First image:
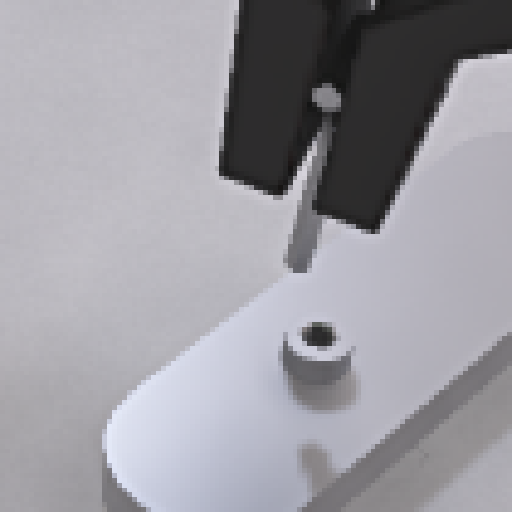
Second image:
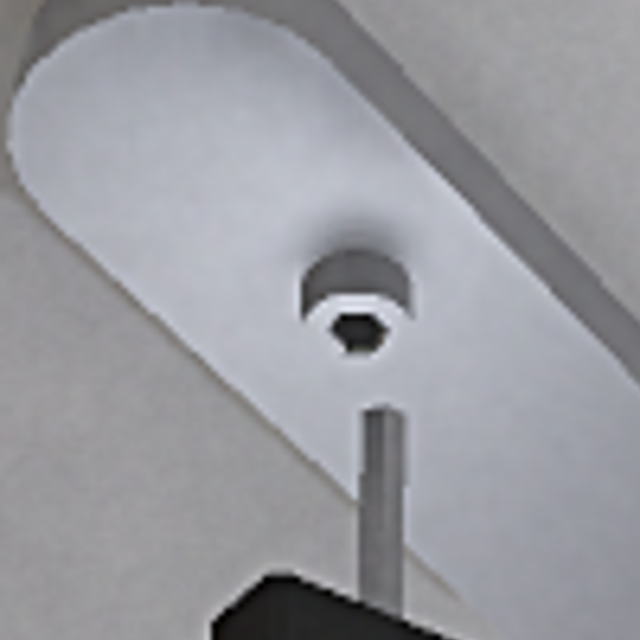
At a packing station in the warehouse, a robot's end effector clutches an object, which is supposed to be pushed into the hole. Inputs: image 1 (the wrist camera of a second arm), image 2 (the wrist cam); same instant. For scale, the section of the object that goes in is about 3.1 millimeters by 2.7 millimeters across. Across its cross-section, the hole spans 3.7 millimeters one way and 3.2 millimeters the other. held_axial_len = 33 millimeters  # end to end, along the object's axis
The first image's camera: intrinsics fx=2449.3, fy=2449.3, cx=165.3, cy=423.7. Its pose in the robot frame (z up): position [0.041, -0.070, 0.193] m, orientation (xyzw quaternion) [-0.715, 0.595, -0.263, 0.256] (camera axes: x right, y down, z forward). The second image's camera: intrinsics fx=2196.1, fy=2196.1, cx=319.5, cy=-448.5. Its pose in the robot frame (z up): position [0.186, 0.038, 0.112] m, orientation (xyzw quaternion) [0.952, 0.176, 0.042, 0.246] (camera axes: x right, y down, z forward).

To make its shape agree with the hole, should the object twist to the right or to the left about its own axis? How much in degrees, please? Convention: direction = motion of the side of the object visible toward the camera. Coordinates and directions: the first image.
Unclear from this view: probably between 31 degrees left and 9 degrees right. A closer look or another angle would help.
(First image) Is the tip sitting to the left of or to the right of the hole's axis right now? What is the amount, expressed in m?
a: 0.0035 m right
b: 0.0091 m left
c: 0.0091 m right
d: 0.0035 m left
d
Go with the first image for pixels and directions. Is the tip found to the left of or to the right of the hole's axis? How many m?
0.0035 m left
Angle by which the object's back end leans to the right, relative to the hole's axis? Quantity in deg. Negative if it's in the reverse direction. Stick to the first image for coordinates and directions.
+5
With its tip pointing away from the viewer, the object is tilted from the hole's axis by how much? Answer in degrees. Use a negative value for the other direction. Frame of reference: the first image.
0
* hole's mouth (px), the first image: (319, 335)
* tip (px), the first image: (297, 264)
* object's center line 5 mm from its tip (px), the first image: (306, 230)
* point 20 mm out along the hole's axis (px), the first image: (342, 196)
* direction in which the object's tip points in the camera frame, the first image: [-0.16, 0.66, 0.74]
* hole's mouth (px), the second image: (356, 334)
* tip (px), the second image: (383, 417)
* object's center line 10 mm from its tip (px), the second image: (380, 566)
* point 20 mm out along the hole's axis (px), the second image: (359, 603)
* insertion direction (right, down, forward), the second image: [0.01, -0.48, 0.88]
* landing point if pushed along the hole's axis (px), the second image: (380, 300)
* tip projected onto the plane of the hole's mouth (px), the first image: (287, 327)
